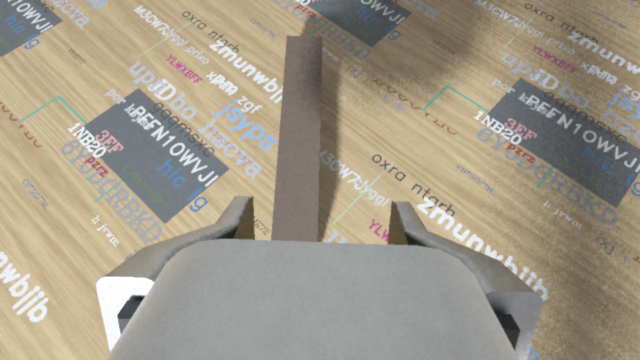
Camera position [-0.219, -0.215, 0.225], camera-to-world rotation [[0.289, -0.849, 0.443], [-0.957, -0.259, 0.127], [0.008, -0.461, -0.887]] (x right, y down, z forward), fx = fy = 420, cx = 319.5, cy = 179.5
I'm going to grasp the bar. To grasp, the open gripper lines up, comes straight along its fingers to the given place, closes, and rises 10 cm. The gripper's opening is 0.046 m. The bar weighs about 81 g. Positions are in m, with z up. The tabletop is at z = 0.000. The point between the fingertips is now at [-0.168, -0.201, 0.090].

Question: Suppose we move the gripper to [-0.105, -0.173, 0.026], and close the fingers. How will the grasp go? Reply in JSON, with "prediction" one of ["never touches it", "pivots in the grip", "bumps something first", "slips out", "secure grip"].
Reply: {"prediction": "secure grip"}

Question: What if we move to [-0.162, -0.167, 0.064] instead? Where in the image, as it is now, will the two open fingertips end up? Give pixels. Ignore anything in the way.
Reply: [191, 211] and [302, 215]

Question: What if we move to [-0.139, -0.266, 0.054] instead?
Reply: [431, 235] and [538, 239]

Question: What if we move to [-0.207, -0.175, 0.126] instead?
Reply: [70, 285] and [267, 292]

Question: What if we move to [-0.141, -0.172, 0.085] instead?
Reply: [211, 145] and [328, 149]

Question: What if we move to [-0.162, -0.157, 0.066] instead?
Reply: [167, 203] and [277, 207]

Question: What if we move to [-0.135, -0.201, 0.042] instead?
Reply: [292, 197] and [388, 201]

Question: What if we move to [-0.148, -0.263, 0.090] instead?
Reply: [442, 219] and [576, 224]
